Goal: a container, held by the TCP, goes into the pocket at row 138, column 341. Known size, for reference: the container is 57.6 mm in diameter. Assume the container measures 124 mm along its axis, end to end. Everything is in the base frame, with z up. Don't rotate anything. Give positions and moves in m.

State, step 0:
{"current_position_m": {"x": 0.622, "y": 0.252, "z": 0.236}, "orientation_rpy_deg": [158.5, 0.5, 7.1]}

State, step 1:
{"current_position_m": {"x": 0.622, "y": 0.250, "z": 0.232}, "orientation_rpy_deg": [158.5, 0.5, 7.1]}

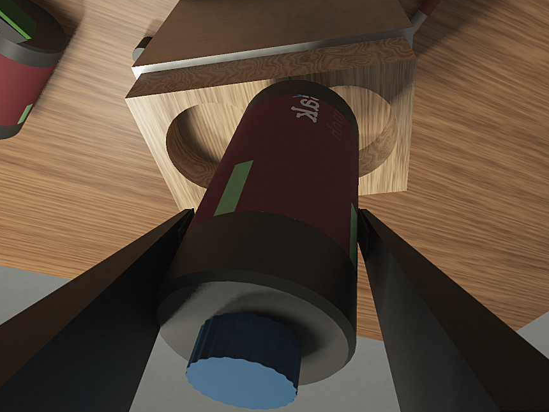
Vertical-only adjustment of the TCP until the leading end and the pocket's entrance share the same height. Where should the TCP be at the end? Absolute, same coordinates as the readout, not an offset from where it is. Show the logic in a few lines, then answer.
Now at {"x": 0.622, "y": 0.250, "z": 0.232}
Move by {"x": 0.000, "y": 0.000, "z": -0.019}
x: 0.622 + 0.000 = 0.622
y: 0.250 + 0.000 = 0.250
z: 0.232 - 0.019 = 0.213
=> {"x": 0.622, "y": 0.250, "z": 0.213}
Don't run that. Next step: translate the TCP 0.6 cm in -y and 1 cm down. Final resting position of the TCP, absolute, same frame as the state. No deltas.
{"x": 0.622, "y": 0.244, "z": 0.222}
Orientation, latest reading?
[158.5, 0.5, 7.1]
